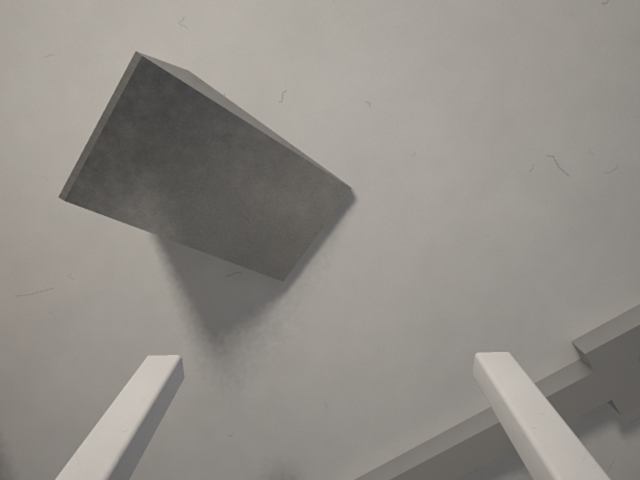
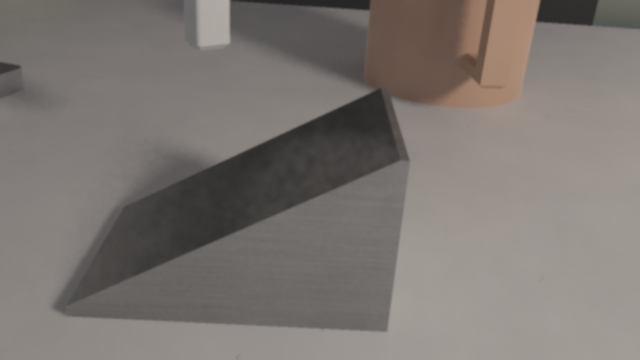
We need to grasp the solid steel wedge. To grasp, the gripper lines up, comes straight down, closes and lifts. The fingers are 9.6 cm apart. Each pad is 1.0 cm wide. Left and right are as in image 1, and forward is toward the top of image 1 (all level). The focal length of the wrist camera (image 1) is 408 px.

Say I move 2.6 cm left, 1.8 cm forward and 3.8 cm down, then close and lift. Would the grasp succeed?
No.
